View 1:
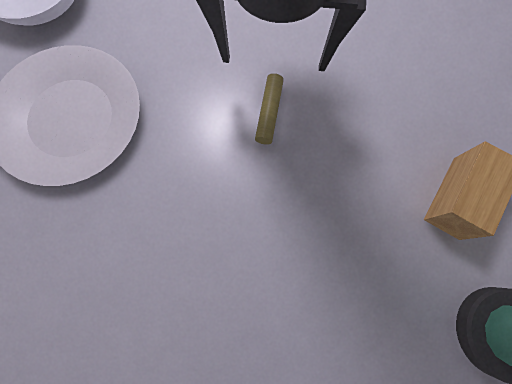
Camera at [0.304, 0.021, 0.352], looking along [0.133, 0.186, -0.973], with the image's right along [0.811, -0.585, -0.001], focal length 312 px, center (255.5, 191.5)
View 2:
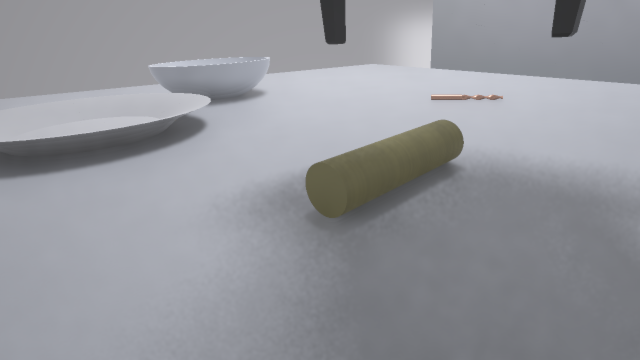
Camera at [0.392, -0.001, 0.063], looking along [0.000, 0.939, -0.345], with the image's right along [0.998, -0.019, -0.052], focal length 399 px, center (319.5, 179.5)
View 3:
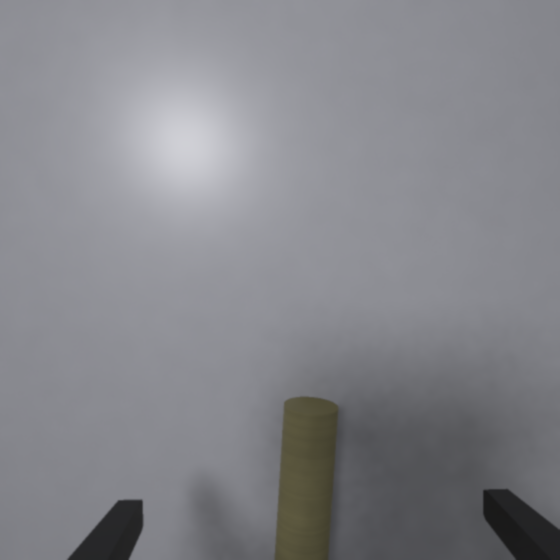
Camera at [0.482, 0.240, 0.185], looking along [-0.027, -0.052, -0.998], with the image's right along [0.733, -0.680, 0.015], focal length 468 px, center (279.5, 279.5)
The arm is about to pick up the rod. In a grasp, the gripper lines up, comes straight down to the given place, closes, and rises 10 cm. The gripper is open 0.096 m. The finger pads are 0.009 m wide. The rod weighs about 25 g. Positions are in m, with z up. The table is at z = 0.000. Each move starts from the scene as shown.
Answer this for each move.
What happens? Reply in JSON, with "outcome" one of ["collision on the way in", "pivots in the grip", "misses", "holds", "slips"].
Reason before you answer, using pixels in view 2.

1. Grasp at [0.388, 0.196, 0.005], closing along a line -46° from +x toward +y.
Open fingertips: [254, 140] and [386, 172]
Their height above the table: 0.005 m
Way in: a finger hits the rod at [398, 137].
Answer: {"outcome": "collision on the way in"}

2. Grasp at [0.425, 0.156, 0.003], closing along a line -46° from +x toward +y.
Open fingertips: [318, 161] and [517, 210]
Their height above the table: 0.003 m
Way in: clear.
The fingers overlap it by 0.018 m from their tips.
Width at the pads: 0.020 m
Once gripped, the pads press on it head-on.
Weight: about 25 g
Center of mass: [393, 161], 0.001 m horizontally from the middle of where it's gripped
The pads can hold that.
Answer: {"outcome": "holds"}

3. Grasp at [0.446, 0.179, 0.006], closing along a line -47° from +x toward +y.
Open fingertips: [355, 139] and [540, 175]
Their height above the table: 0.006 m
Way in: clear.
The fingers overlap it by 0.014 m from their tips.
Width at the pads: 0.020 m
Once gripped, the pads press on it head-on.
Weight: about 25 g
Center of mass: [393, 161], 0.029 m horizontally from the middle of where it's gripped
The pads can hold that.
Answer: {"outcome": "holds"}
